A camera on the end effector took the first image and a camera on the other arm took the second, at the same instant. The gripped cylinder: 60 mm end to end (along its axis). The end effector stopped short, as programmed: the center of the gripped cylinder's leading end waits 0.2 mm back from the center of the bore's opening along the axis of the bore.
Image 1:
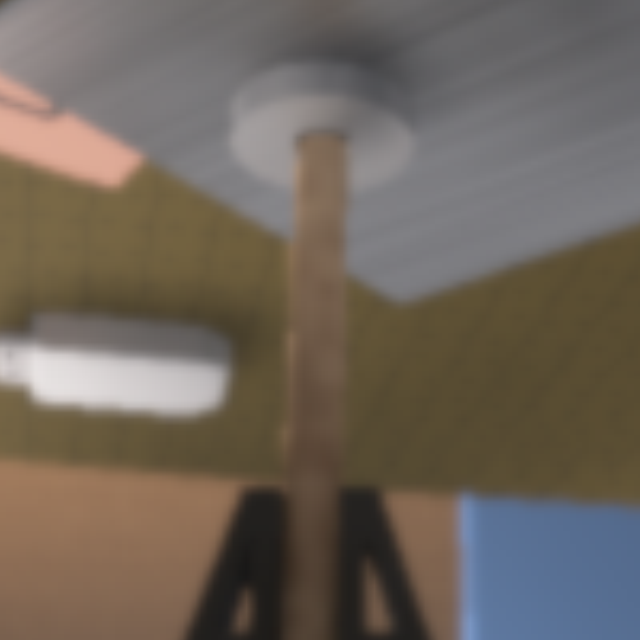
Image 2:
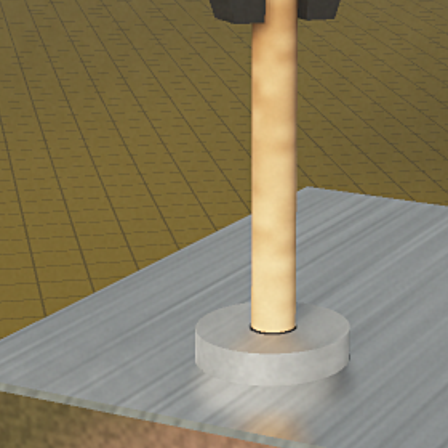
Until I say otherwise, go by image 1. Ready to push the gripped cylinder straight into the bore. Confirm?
Yes. It's lined up and straight, so push it straight in.

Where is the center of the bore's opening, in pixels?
(322, 145)

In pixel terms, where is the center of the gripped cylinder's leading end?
(322, 148)

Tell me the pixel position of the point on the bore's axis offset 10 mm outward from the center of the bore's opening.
(319, 254)

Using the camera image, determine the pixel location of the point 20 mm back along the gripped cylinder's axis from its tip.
(316, 373)

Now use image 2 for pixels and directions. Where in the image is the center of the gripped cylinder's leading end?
(273, 324)

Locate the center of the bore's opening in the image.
(273, 326)

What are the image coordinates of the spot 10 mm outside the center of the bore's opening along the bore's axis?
(273, 226)

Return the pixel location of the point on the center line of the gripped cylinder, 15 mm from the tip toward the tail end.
(274, 174)

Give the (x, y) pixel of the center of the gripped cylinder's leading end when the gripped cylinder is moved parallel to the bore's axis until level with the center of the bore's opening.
(273, 326)

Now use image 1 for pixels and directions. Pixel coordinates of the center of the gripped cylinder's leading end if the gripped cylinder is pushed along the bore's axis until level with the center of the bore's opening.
(322, 146)
